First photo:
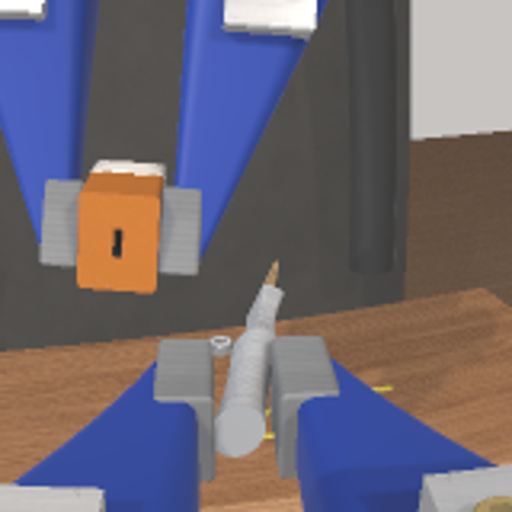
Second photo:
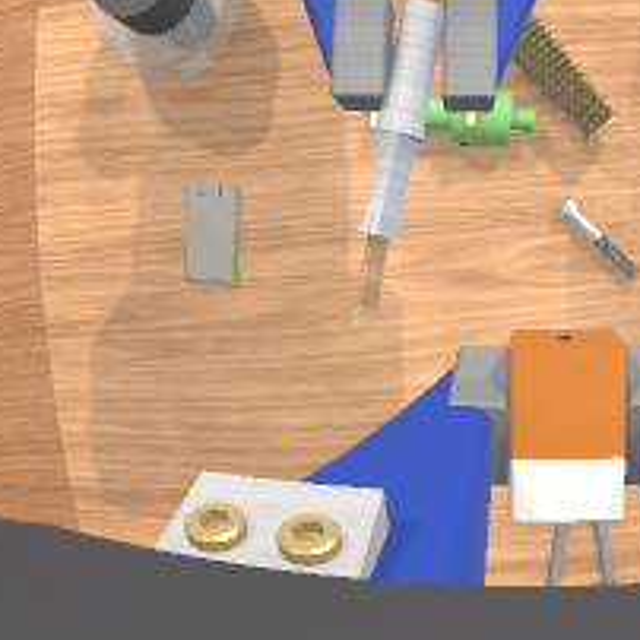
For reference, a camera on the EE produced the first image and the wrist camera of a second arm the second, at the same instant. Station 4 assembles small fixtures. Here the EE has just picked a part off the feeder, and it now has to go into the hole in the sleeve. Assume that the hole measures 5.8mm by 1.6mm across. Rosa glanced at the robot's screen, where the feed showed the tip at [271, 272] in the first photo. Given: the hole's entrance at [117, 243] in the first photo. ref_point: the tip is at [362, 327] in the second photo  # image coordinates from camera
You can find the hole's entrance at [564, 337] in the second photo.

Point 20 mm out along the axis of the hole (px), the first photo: [104, 287]
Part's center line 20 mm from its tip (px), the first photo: [260, 324]
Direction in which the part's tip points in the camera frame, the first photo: [0.15, -0.25, 0.96]
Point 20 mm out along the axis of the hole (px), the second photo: [564, 193]
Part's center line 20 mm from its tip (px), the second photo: [387, 193]
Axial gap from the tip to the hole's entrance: 0 mm
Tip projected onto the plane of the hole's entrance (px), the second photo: [362, 330]
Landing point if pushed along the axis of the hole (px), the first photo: [271, 271]
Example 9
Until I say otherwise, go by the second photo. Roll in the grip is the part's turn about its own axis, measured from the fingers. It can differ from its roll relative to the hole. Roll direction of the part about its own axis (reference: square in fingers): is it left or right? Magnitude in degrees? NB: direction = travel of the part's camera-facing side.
Can't tell exactly from this view: probably between 41° left and 11° left. A closer look or another angle would help.
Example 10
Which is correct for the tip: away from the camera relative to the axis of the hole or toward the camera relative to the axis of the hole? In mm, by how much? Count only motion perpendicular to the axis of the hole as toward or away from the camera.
7 mm away
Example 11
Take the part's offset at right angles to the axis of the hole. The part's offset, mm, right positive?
-29 mm
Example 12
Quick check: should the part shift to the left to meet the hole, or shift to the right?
It should shift to the right.
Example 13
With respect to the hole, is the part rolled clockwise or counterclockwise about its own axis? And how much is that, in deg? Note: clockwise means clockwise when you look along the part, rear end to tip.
Hard to tell from this view: somewhere between 23° clockwise and 7° counterclockwise. A closer look or another angle would help.
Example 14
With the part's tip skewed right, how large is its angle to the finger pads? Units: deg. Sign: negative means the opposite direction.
-10
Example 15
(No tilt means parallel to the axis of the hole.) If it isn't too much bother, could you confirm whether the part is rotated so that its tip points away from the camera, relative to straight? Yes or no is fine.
No
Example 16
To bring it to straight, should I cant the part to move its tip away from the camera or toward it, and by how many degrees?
Tip away from the camera, 3°
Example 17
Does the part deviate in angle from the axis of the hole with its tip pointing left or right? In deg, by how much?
10° left
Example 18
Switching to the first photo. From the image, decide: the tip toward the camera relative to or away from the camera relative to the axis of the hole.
Away
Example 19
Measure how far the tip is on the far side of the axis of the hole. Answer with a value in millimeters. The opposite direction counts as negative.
5
